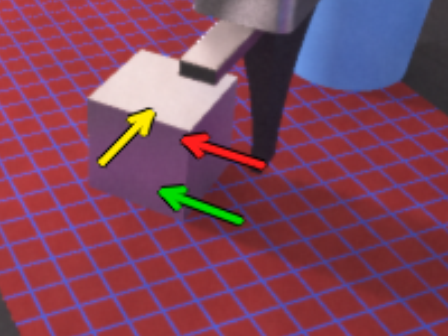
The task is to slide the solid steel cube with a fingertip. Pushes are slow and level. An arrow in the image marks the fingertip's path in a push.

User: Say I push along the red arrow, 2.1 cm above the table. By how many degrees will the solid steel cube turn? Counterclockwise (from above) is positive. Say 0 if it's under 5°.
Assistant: 0
